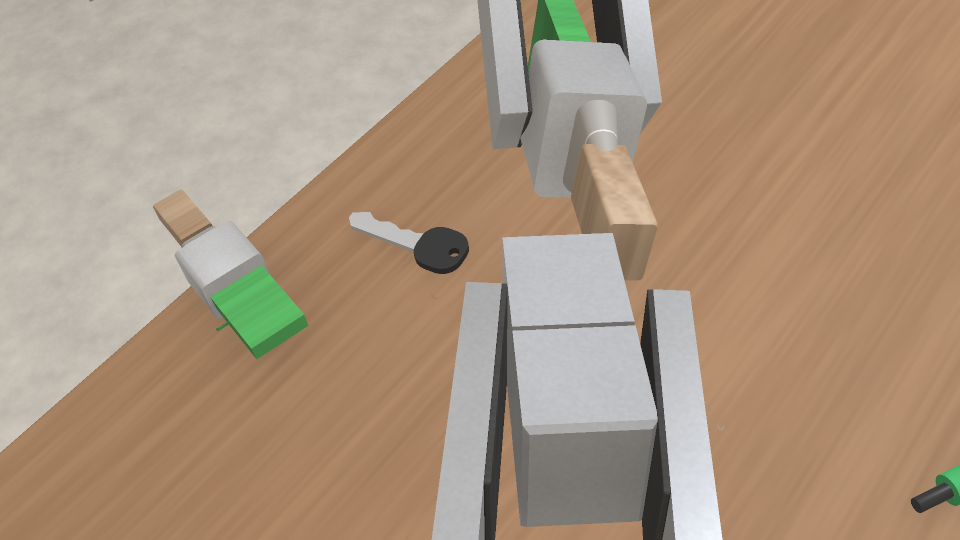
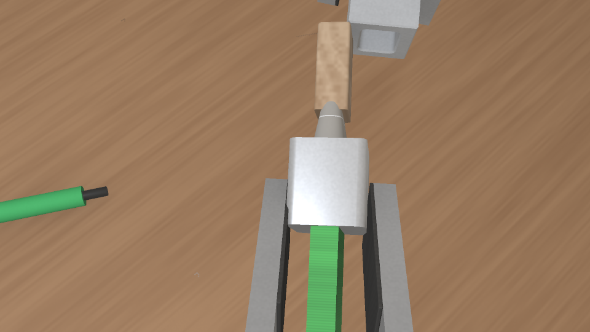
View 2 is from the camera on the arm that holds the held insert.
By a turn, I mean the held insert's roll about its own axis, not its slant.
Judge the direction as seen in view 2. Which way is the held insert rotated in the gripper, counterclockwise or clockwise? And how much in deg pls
Counterclockwise, 7°
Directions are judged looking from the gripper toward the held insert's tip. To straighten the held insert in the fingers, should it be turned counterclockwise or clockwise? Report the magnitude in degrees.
Clockwise, 7°
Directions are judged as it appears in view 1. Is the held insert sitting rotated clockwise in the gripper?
Yes
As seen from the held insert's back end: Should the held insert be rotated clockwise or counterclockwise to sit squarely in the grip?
Clockwise
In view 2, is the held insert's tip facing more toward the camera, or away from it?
Away
